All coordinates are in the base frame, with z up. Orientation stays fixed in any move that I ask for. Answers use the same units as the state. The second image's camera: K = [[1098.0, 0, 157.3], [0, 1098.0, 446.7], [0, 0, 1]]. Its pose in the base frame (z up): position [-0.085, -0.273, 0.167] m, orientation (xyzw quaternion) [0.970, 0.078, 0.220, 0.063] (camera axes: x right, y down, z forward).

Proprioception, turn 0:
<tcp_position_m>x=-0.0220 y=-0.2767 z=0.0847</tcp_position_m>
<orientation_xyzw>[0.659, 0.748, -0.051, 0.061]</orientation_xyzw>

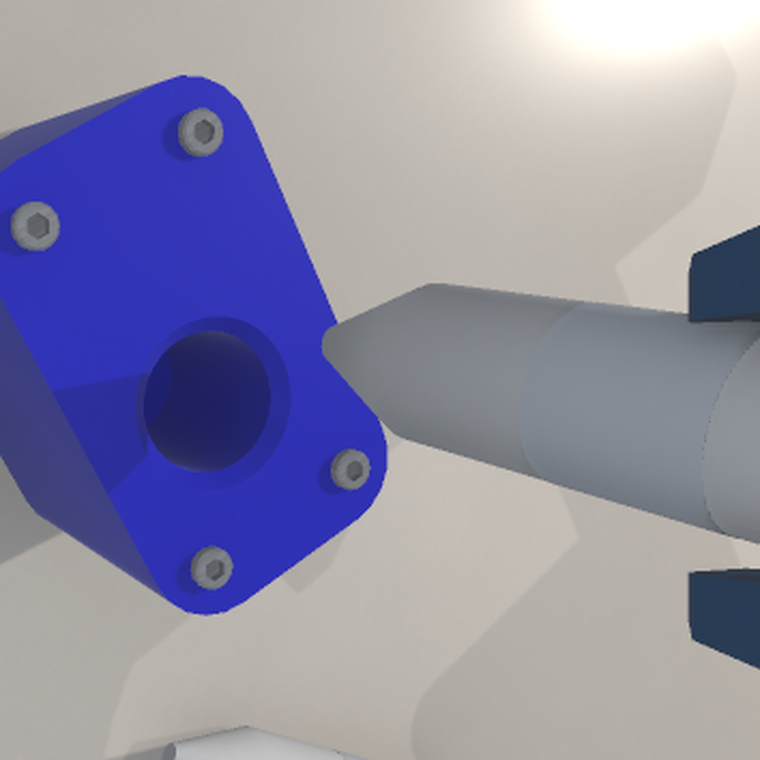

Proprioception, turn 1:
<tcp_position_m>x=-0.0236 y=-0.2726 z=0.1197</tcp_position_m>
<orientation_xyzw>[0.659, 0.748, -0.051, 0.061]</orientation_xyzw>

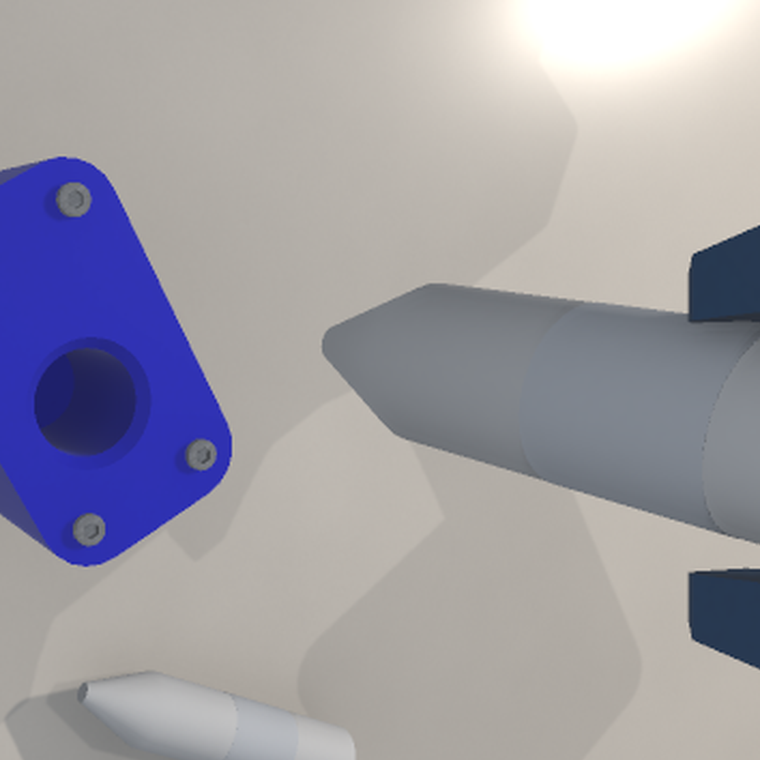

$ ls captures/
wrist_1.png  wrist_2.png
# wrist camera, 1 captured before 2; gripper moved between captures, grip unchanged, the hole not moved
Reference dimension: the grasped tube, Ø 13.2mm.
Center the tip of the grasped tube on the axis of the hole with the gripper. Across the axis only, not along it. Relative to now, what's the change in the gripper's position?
x=-0.0057 y=-0.0117 z=0.0000

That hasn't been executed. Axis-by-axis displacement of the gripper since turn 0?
x=-0.0016 y=0.0041 z=0.0350

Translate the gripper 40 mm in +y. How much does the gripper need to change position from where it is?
x=0.0000 y=0.0400 z=0.0000
